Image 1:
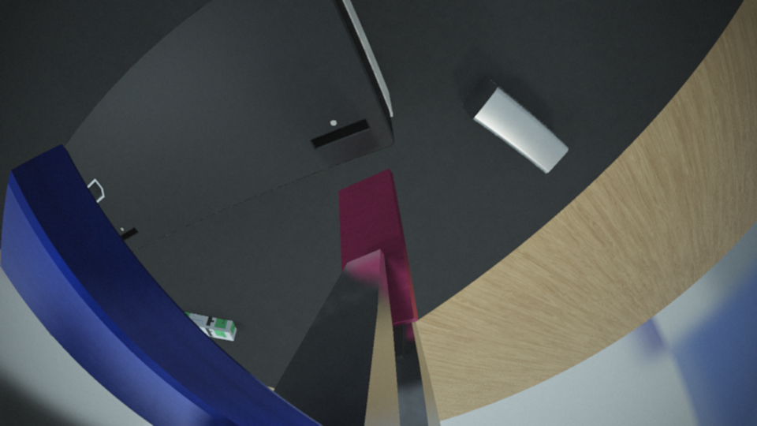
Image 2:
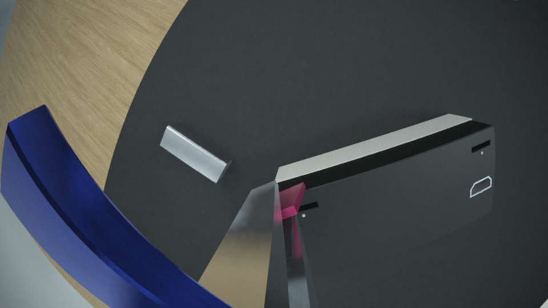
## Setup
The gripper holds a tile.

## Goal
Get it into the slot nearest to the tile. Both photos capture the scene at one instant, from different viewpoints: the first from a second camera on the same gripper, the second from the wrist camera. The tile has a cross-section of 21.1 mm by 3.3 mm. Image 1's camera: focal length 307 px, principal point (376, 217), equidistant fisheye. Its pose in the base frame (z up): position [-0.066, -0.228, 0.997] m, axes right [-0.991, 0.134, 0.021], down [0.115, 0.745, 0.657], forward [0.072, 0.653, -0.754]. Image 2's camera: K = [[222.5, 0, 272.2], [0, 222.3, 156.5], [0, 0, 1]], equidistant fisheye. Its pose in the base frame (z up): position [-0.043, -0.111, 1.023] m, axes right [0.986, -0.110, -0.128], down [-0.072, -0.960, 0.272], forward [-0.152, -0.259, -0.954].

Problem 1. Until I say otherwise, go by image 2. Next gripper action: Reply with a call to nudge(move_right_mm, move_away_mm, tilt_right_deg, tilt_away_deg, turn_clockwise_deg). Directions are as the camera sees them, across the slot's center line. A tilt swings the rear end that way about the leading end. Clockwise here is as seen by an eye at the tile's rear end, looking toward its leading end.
nudge(9.1, 15.5, 5, 13, 8)
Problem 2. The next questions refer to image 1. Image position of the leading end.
(365, 182)
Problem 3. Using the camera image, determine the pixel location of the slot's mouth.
(339, 134)
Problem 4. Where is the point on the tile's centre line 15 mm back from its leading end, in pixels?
(368, 214)
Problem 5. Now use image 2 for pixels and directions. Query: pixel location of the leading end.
(288, 191)
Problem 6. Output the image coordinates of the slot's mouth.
(301, 208)
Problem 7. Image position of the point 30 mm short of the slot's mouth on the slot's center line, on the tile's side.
(300, 235)
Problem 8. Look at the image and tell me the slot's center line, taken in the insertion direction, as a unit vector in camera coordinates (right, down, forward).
[0.13, -0.27, 0.95]
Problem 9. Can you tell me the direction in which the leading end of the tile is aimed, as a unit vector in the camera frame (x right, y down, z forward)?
[0.20, -0.04, 0.98]
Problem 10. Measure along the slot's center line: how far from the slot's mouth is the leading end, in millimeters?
8.2 mm
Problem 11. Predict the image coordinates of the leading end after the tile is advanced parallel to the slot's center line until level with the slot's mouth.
(288, 186)
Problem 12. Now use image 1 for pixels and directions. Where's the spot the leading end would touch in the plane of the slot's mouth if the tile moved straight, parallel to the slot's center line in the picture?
(365, 170)
